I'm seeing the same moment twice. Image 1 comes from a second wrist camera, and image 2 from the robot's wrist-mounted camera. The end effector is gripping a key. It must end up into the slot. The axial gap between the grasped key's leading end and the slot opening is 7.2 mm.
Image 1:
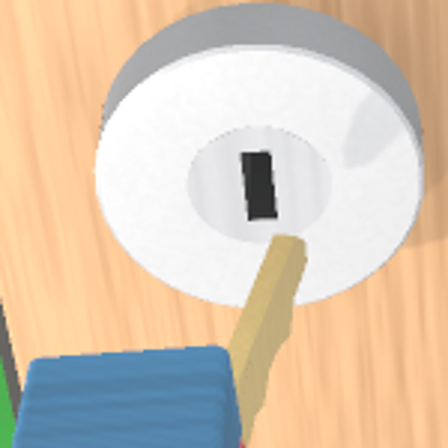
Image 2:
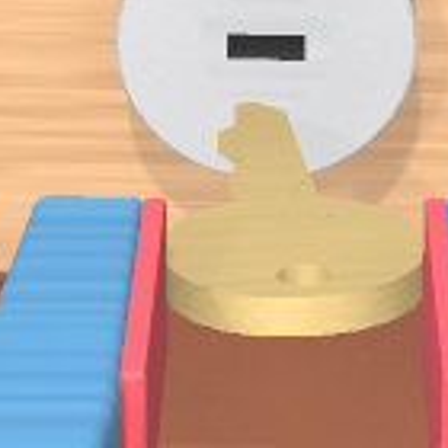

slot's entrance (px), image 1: [259, 186]
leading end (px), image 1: [295, 250]
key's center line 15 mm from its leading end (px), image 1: [256, 349]
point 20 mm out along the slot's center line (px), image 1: [253, 335]
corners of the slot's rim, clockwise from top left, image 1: [240, 152], [270, 150], [277, 218], [248, 220]
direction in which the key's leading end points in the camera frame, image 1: [0.23, -0.52, 0.82]
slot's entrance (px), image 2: [266, 47]
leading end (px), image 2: [245, 112]
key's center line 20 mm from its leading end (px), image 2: [270, 188]
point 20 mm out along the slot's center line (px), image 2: [262, 153]
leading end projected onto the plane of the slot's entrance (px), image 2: [247, 76]
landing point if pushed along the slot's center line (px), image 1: [296, 199]
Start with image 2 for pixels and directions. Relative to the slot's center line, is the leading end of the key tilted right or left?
left
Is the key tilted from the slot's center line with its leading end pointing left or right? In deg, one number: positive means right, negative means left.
-6.9
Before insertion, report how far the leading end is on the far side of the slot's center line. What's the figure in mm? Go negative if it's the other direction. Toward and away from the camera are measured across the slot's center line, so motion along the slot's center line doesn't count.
3.1
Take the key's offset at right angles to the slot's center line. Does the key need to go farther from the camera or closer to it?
Closer to the camera, by 3.1 mm.
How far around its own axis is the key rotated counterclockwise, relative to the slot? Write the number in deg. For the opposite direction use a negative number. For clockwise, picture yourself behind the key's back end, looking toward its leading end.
1.4
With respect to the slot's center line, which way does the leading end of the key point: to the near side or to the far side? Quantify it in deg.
11.0° to the far side
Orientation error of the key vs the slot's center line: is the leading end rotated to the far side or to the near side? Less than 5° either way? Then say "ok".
far side
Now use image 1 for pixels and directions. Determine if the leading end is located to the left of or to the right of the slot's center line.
right
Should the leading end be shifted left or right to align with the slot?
left
